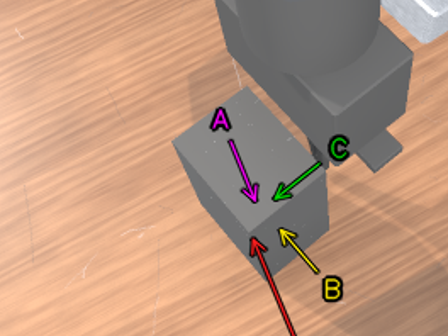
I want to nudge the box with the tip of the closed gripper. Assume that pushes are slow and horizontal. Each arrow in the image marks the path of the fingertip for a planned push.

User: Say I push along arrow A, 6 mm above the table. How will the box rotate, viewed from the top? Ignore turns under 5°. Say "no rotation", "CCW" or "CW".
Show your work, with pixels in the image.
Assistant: The push goes from [230, 141] to [254, 200].
In the image, it goes mostly down.
The center of mass is at [257, 189]. Projected to the push's height, it's at [263, 213].
The push's line passes through the center of mass.
Pushing down, through the center of mass, slides it with almost no turn.
Answer: no rotation
